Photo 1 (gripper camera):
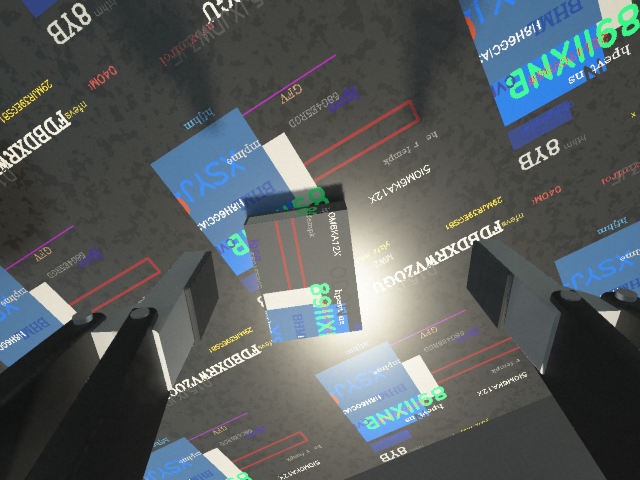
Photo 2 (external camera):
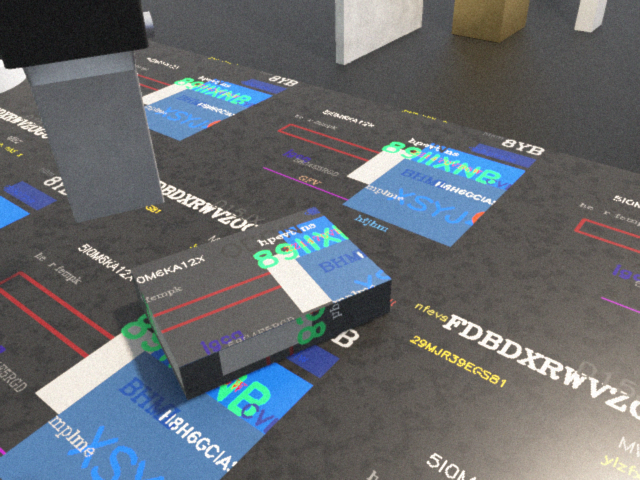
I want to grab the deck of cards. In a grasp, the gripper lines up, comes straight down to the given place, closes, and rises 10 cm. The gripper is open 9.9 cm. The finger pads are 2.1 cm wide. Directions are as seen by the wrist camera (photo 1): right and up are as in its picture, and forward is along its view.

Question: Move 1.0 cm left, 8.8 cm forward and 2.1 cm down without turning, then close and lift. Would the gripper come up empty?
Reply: No
